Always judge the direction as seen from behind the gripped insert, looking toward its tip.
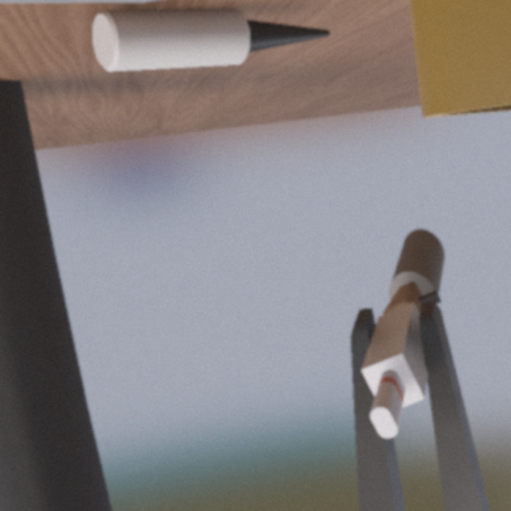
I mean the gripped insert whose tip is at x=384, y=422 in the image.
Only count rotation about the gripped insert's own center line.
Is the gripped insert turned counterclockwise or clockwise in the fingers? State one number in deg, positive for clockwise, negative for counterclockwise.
17
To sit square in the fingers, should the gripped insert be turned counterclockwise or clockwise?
Counterclockwise
